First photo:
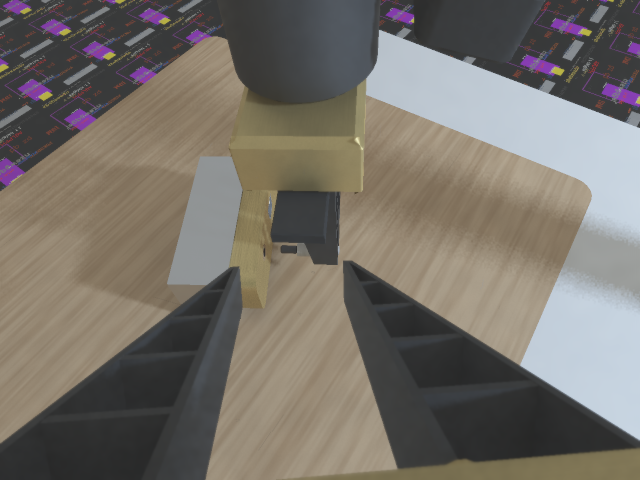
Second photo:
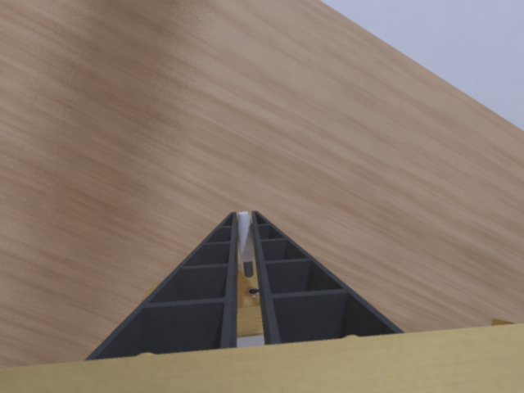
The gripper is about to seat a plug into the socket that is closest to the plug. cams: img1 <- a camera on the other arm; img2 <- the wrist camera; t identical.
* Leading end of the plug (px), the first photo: [280, 249]
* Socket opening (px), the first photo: [264, 252]
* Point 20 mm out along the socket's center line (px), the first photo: [294, 253]
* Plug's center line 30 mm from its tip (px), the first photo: [326, 250]
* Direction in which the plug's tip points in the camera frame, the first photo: [-1.00, -0.02, 0.04]
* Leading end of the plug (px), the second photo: [249, 276]
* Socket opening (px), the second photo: [253, 291]
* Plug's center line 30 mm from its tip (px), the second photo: [244, 227]
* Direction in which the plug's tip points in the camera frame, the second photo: [0.08, 0.98, 0.20]
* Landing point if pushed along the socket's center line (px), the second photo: [250, 292]
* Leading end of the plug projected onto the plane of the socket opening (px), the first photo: [264, 249]
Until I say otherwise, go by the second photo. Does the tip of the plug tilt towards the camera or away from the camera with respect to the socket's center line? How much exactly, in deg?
Towards, 1 degree
